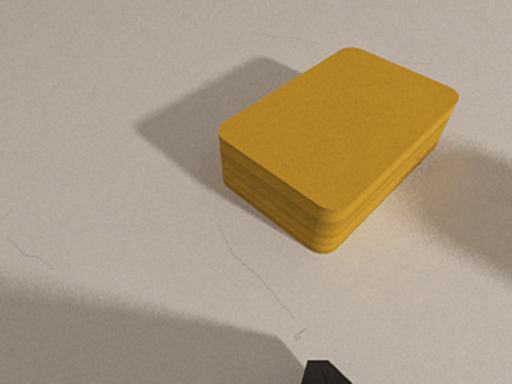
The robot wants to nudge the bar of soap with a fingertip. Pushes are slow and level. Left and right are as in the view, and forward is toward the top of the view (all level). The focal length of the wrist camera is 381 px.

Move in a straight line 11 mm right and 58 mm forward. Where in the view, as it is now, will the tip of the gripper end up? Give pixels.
(329, 211)

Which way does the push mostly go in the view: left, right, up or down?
up

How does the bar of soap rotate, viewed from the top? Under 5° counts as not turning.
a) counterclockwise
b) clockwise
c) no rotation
c

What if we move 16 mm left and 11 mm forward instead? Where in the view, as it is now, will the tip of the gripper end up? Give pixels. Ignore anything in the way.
(260, 333)
